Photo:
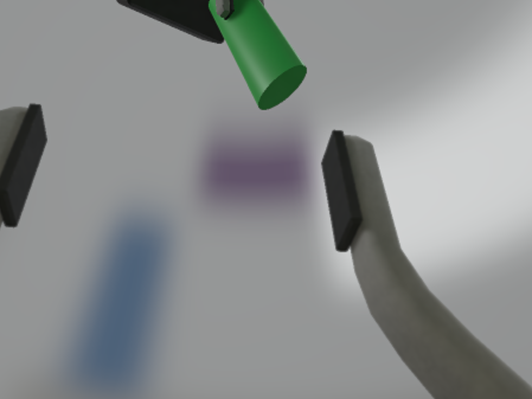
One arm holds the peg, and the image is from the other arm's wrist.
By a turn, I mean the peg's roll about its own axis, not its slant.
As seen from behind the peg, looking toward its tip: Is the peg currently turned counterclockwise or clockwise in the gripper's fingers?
counterclockwise

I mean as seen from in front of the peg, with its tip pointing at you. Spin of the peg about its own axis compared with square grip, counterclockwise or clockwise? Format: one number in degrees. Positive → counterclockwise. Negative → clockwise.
-20
